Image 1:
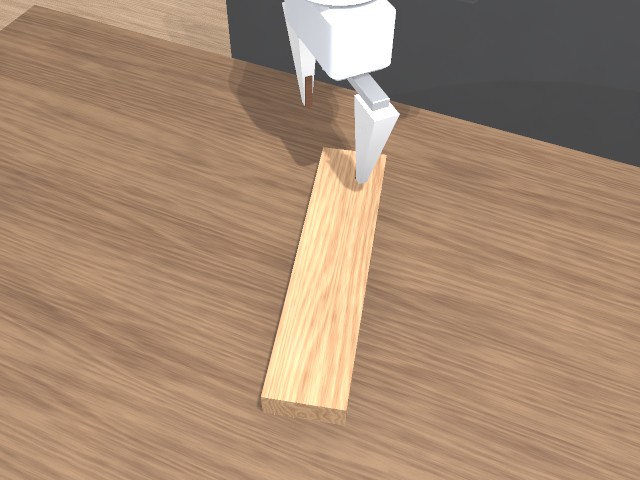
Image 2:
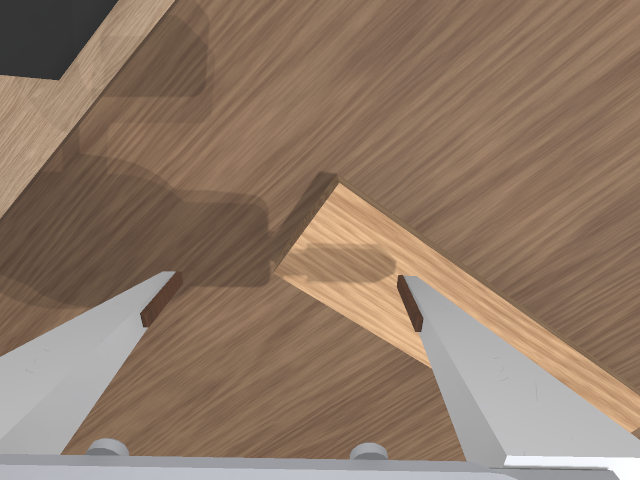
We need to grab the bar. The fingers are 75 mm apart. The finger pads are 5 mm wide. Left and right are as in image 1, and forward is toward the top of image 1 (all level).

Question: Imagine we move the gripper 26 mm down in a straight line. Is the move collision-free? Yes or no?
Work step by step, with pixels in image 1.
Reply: Path of the gripper's tip: [332, 141] to [331, 170]
Height above the table: 26 mm to 0 mm
After 10 mm, a finger hits the bar at [355, 191].
Answer: No
